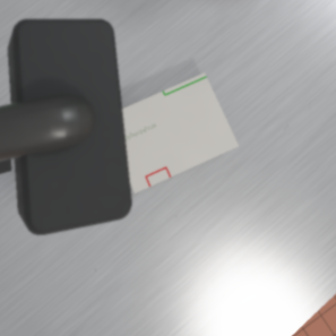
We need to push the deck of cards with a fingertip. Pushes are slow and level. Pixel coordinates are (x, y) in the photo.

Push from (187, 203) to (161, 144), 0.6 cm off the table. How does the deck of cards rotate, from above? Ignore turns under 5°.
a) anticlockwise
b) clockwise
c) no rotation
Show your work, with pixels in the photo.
In the photo, it goes mostly up.
The center of mass is at (169, 131).
The push's line passes left of the center of mass.
Pushing up, left of the center of mass, turns it clockwise.
Answer: b
